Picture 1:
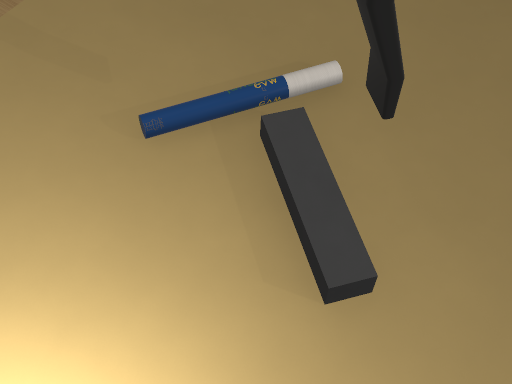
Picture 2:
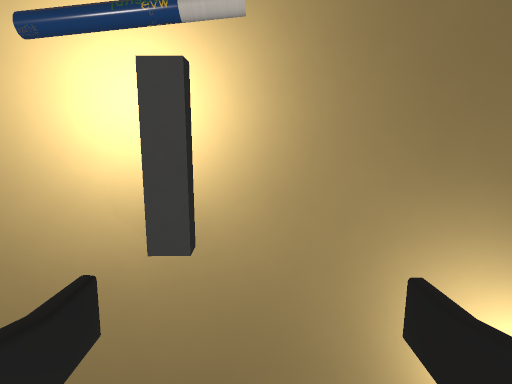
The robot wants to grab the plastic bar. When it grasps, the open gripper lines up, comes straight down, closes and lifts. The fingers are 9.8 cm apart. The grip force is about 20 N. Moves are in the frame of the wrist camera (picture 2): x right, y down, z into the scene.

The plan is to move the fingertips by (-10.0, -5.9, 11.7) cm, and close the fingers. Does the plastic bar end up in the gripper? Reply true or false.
false
